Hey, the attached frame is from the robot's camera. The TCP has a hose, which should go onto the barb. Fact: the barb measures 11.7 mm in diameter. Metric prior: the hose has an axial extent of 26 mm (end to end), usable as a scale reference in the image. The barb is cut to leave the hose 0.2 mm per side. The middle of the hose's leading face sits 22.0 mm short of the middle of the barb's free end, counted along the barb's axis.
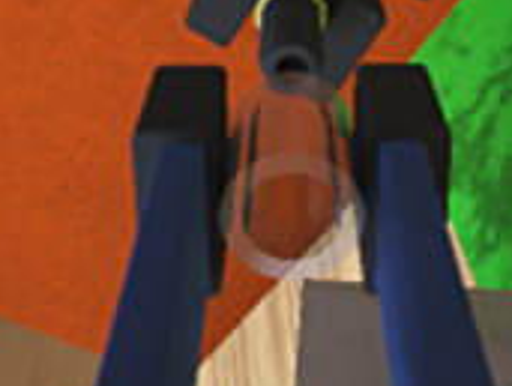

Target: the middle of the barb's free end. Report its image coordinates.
(291, 70)
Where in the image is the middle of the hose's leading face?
(291, 126)
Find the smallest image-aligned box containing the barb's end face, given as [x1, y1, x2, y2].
[264, 45, 318, 95]
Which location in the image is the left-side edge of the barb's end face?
(264, 71)
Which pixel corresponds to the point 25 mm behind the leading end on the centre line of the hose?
(292, 212)
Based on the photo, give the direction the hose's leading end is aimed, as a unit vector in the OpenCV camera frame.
[0.01, -0.34, 0.94]
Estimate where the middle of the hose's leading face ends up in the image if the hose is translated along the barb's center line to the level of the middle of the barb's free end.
(290, 70)
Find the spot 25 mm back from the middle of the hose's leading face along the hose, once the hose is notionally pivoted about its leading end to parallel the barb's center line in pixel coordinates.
(292, 213)
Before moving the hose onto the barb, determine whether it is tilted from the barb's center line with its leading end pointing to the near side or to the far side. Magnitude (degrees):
far side, 0.4 deg
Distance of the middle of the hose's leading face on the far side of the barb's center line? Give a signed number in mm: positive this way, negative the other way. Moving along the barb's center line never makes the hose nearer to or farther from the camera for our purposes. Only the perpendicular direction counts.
0
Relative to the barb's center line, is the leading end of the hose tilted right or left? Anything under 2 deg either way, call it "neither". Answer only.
neither
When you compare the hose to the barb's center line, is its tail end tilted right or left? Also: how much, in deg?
0.0 deg
